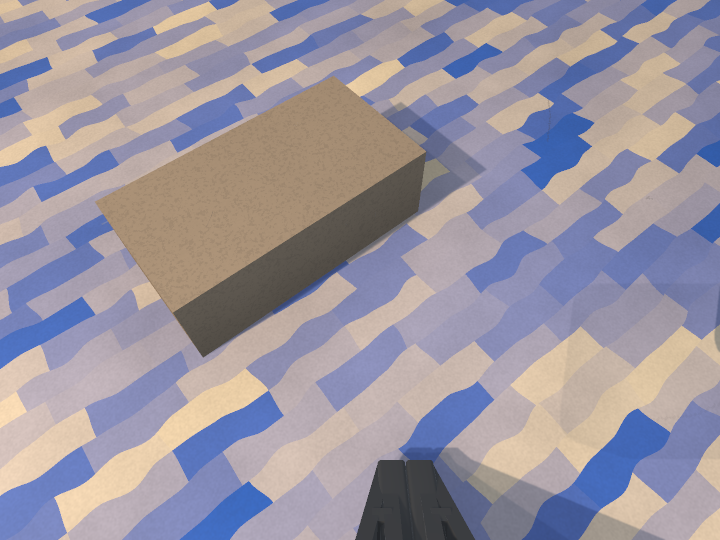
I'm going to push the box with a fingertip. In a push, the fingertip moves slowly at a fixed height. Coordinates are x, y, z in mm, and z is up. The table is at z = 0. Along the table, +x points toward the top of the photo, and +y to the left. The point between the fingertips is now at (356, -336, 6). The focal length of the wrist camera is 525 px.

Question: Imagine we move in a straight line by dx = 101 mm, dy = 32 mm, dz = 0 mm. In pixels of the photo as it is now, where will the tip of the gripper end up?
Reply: (298, 163)

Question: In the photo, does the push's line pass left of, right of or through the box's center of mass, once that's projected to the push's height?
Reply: Right of it

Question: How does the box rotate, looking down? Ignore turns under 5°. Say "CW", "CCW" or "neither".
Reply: CCW
